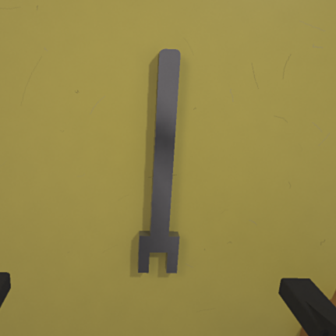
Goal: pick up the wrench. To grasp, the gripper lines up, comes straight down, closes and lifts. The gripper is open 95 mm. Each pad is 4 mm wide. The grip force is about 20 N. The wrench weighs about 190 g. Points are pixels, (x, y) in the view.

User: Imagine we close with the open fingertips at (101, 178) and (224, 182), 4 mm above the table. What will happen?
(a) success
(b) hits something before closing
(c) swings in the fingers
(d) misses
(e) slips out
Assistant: a
